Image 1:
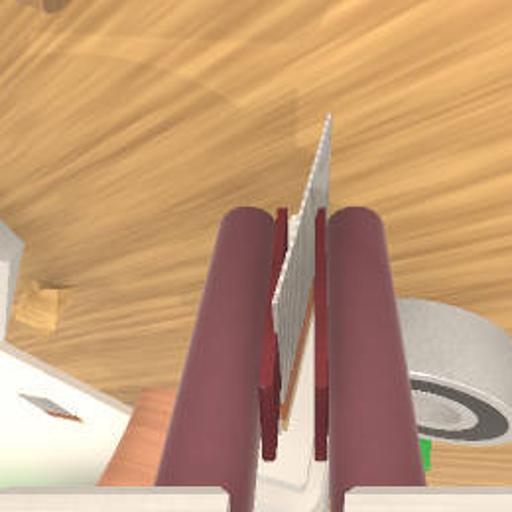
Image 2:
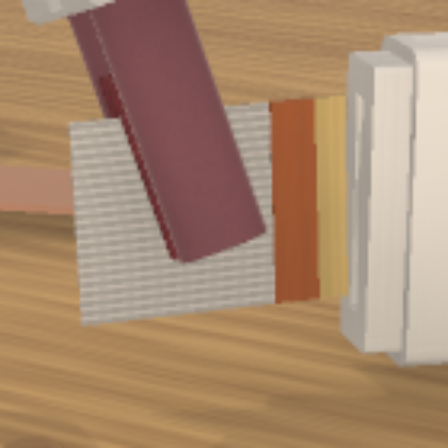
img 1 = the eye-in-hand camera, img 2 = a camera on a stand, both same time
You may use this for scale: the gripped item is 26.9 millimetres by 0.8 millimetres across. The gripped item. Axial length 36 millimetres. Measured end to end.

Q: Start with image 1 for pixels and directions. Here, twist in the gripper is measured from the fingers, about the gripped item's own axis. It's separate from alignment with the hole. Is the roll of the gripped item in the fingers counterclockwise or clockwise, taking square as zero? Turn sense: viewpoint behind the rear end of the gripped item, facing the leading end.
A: clockwise
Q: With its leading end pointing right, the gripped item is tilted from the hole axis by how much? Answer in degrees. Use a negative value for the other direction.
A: -1
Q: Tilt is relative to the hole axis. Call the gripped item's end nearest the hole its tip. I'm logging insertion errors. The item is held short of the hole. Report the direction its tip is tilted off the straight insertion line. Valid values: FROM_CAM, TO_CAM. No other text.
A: TO_CAM
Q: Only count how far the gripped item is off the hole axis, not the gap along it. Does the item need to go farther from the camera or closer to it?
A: Farther from the camera, by 1.2 mm.
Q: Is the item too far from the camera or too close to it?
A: Too close to the camera, by 1.2 mm.
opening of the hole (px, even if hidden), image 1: (297, 324)
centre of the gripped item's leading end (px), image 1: (307, 329)
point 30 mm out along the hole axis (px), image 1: (290, 227)
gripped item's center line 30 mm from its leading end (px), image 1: (307, 220)
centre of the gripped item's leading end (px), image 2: (346, 196)
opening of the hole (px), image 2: (356, 204)
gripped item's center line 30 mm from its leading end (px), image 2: (121, 220)
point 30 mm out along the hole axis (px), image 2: (131, 216)
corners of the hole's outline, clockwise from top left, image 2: (358, 95), (362, 98), (355, 309), (351, 305)
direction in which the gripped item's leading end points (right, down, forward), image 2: [0.98, -0.13, 0.15]
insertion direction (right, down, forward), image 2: [0.98, -0.08, 0.17]
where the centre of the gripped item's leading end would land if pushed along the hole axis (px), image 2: (352, 195)
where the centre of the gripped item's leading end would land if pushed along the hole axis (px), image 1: (307, 331)
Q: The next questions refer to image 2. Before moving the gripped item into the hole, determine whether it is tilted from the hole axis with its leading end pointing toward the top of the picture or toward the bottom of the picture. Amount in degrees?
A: up, 3 deg
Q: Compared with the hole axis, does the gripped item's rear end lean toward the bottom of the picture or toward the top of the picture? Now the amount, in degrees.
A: down, 3 deg
